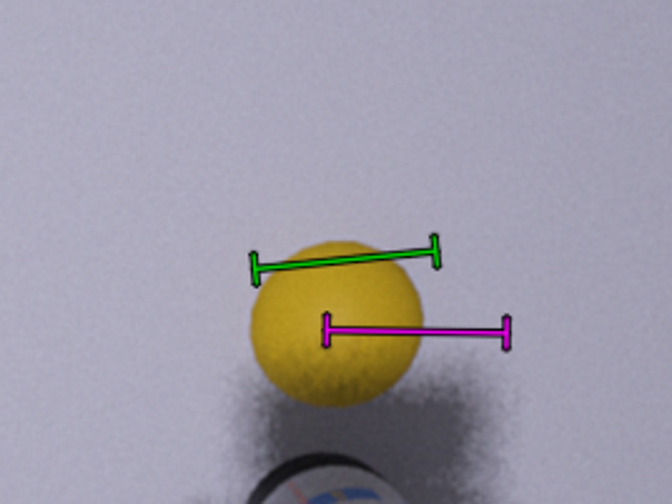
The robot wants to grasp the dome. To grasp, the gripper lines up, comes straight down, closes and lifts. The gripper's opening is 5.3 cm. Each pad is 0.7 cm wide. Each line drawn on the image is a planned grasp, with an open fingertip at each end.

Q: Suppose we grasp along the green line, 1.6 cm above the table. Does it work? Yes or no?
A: No
